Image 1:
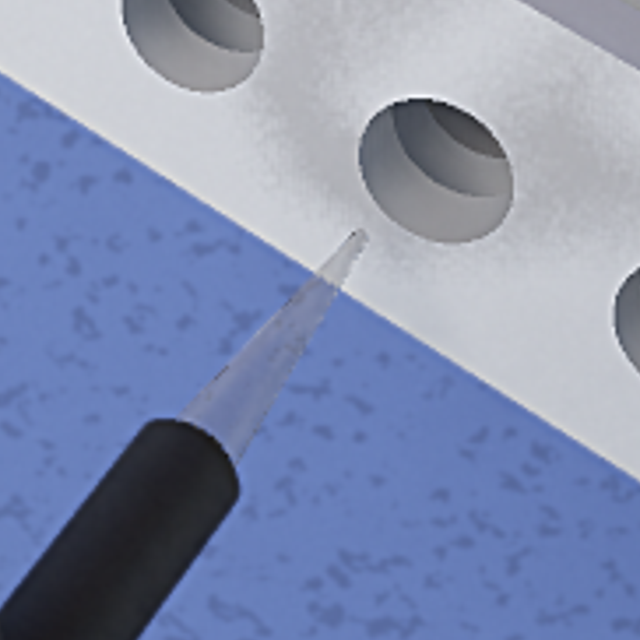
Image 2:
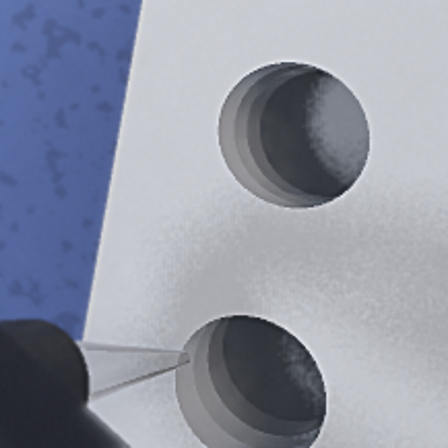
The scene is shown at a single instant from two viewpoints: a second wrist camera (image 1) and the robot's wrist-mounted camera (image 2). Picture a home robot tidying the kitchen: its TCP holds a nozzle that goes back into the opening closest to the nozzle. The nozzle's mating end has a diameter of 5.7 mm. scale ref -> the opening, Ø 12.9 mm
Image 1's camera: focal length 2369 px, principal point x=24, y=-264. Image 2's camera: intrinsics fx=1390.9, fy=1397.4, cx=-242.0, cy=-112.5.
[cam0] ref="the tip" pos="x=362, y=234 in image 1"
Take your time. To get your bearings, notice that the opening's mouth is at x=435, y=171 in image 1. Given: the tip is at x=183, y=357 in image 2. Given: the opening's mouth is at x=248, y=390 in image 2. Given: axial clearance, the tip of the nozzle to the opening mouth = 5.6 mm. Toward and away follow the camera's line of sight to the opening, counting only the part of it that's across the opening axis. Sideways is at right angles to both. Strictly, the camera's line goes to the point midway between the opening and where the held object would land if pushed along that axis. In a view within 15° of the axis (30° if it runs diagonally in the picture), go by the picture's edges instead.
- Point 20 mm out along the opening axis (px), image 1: x=342, y=302
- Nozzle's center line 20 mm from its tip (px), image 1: x=239, y=398
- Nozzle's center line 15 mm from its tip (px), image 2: x=109, y=368
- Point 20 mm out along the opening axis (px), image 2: x=201, y=433
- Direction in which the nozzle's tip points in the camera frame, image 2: [0.62, 0.20, 0.76]
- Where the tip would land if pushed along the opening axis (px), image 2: x=197, y=348
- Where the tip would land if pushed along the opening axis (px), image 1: x=387, y=200

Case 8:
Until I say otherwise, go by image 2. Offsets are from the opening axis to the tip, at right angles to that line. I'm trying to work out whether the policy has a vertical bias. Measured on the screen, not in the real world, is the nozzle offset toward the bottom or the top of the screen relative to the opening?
Top

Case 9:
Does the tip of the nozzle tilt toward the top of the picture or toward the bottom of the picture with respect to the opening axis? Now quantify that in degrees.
4 deg down

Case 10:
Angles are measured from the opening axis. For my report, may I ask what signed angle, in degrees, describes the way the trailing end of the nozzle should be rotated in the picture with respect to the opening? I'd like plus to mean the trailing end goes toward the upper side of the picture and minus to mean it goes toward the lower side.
-4°

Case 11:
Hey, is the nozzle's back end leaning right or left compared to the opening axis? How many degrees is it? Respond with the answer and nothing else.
10 deg left

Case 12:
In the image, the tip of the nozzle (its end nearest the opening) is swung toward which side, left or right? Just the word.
right

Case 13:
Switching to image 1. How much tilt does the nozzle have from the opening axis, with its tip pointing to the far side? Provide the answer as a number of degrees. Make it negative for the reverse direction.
-10

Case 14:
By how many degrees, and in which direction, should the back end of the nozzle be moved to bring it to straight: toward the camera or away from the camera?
10°, toward the camera

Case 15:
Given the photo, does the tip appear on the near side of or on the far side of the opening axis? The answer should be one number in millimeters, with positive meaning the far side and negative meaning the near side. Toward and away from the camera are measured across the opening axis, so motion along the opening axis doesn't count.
+5.1

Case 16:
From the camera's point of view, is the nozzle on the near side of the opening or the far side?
The far side.
